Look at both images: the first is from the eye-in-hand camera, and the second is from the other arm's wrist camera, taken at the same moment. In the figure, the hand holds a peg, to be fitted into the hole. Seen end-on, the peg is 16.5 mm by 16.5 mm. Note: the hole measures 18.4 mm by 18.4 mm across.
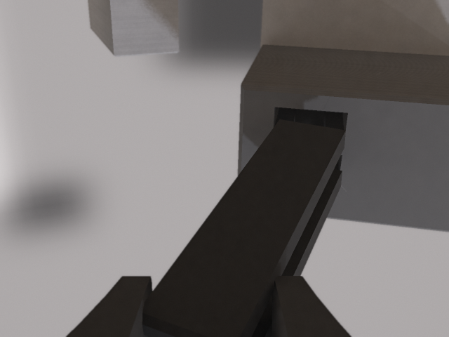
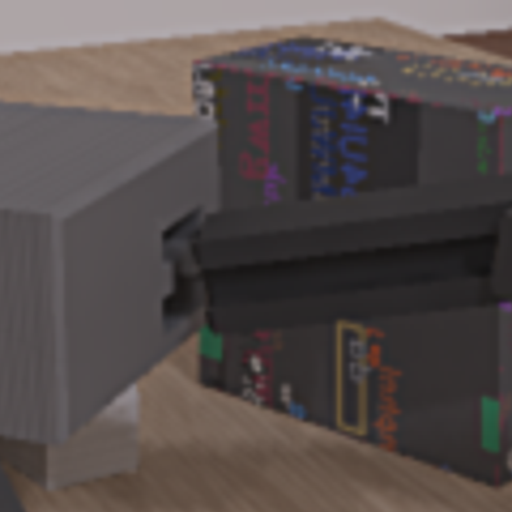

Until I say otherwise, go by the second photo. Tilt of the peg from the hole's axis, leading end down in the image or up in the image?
down

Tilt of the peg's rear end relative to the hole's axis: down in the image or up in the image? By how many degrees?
14 degrees up

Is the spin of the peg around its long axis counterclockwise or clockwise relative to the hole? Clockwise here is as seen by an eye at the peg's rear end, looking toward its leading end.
counterclockwise

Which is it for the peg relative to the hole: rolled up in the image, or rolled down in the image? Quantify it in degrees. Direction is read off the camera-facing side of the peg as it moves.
2 degrees down

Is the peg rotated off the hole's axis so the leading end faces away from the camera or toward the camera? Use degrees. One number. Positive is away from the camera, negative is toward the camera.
-11

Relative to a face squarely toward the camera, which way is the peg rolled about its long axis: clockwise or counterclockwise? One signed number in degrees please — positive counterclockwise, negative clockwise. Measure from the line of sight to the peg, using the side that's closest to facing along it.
+17

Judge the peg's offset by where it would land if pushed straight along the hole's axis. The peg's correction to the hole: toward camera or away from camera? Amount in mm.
Away from camera, 1.3 mm.

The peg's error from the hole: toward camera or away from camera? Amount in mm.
Toward camera, 1.3 mm.

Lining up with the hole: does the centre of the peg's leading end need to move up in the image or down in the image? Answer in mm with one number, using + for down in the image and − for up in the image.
-0.3
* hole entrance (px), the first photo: (307, 143)
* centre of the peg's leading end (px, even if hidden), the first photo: (312, 150)
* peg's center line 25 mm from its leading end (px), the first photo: (277, 209)
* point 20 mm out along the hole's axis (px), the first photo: (304, 177)
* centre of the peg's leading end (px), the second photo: (204, 274)
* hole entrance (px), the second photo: (183, 269)
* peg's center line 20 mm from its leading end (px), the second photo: (324, 259)
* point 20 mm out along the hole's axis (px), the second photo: (296, 283)
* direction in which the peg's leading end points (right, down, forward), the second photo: [-0.93, 0.16, 0.34]
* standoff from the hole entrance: 4.4 mm
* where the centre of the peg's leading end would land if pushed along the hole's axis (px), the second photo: (180, 271)
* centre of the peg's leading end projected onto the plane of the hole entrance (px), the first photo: (312, 144)
